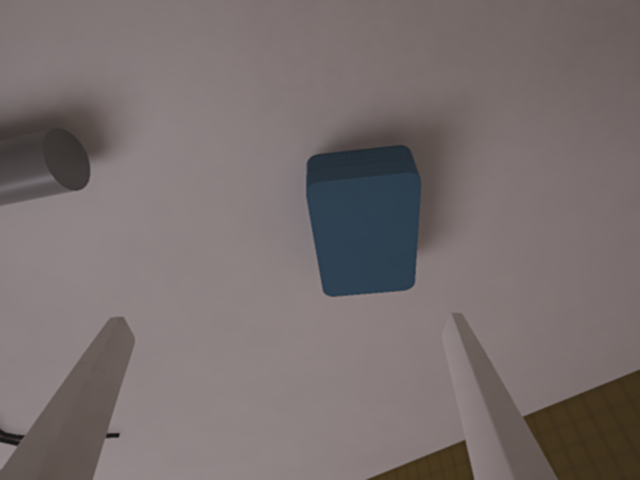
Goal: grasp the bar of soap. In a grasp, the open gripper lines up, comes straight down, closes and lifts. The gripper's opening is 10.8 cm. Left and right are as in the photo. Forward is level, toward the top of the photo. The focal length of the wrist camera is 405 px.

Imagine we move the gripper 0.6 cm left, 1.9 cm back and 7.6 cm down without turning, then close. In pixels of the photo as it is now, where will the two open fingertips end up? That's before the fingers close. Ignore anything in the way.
(179, 224) and (391, 222)

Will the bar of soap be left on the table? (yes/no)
yes

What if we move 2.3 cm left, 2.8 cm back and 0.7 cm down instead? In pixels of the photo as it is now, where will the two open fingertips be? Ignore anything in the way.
(100, 353) and (370, 349)

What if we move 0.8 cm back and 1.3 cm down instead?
(147, 310) and (433, 306)

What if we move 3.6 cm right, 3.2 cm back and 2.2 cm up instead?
(239, 429) and (541, 425)

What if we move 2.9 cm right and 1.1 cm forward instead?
(210, 307) and (542, 303)

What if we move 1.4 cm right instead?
(169, 327) and (485, 323)

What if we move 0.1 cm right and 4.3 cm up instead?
(79, 465) and (489, 459)
